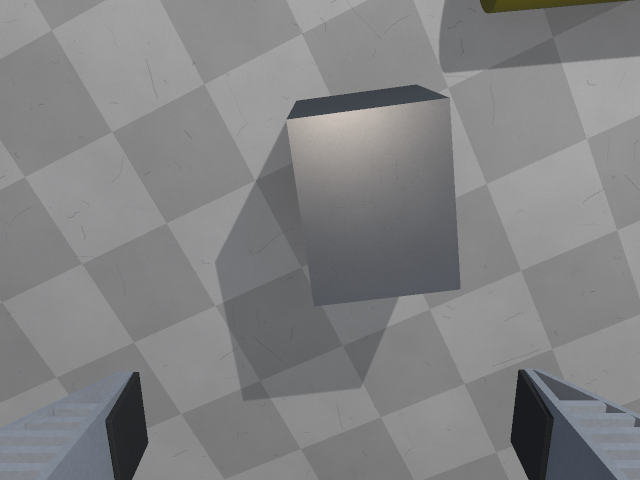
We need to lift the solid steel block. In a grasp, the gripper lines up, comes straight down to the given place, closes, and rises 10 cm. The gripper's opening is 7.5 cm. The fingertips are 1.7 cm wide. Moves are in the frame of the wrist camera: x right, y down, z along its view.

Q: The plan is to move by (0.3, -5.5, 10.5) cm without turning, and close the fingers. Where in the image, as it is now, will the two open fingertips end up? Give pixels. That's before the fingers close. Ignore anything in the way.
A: (234, 187) and (428, 185)

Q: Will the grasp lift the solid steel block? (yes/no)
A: no
